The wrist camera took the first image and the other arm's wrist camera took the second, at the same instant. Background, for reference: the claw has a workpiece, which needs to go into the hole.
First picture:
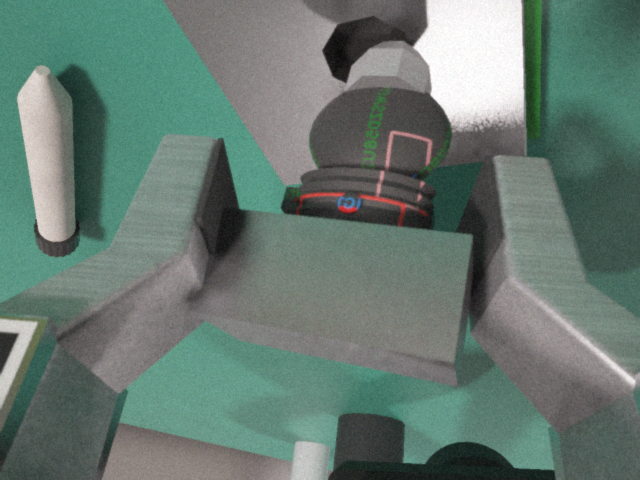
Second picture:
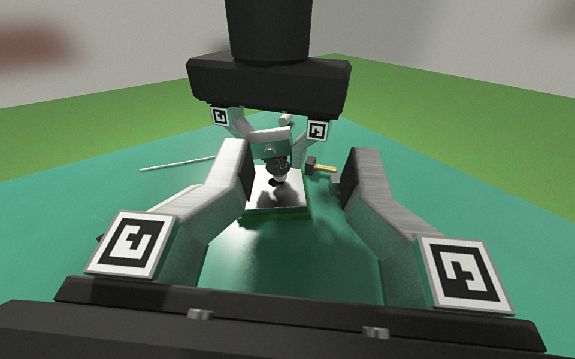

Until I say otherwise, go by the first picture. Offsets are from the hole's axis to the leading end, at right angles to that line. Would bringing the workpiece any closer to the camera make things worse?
Yes
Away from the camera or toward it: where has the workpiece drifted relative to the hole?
Toward it
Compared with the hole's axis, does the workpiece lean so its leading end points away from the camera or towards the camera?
Towards
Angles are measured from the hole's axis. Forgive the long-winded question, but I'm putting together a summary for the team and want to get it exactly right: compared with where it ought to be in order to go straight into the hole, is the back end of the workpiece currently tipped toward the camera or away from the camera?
Away
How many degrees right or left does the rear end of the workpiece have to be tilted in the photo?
7° right.
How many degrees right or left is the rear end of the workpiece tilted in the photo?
7° left.
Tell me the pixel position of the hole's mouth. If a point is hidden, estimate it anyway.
[366, 56]
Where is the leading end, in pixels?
[396, 58]
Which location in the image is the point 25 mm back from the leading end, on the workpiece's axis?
[370, 167]
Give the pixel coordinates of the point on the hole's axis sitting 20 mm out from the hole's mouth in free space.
[358, 129]
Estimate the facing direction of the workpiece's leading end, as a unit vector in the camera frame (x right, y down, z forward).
[0.24, -0.90, 0.36]
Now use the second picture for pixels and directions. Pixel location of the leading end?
[281, 179]
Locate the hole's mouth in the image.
[275, 181]
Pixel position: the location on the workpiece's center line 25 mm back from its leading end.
[276, 162]
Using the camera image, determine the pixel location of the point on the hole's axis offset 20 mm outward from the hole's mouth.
[274, 167]
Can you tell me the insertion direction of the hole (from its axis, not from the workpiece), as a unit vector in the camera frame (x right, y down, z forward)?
[0.03, 0.77, 0.64]
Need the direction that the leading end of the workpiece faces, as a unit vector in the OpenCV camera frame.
[0.19, 0.67, 0.71]
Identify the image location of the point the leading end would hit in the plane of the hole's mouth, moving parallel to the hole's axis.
[281, 181]
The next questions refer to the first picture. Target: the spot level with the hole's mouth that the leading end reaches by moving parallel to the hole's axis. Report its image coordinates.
[397, 48]
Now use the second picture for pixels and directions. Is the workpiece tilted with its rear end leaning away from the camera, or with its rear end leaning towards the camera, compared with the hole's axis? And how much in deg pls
6 degrees towards
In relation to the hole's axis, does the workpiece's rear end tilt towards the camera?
Yes
